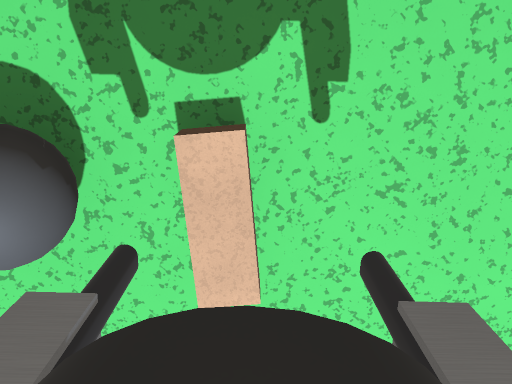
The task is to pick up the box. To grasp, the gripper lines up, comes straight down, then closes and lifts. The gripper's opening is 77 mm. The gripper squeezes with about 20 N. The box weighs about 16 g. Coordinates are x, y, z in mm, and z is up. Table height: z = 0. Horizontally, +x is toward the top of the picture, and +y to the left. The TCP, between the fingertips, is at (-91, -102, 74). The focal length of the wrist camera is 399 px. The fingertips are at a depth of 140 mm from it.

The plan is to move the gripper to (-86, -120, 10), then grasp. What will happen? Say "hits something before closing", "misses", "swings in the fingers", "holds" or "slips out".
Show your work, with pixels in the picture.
Open fingertips: (210, 190) and (363, 194)
Their height above the table: 10 mm
Way in: a finger hits the box at (200, 188).
Answer: hits something before closing

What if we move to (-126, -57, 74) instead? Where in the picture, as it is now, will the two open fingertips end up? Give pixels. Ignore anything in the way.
(28, 342) and (234, 347)

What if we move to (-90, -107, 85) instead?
(147, 267) and (385, 273)

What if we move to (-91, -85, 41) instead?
(122, 222) and (302, 227)

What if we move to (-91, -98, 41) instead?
(152, 223) and (331, 228)

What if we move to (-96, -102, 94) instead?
(122, 300) and (374, 307)

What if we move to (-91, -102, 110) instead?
(101, 318) and (392, 326)
